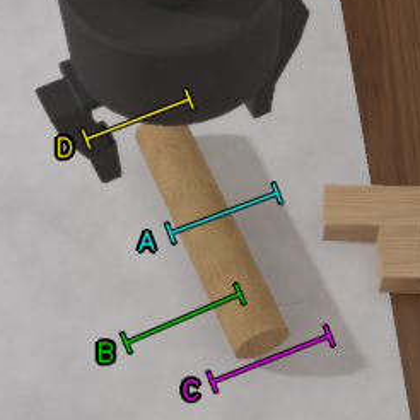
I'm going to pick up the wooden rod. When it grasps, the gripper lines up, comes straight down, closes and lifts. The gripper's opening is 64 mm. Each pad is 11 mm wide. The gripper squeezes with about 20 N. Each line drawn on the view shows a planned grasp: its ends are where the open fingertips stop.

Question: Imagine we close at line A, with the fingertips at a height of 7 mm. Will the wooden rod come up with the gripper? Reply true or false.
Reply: true
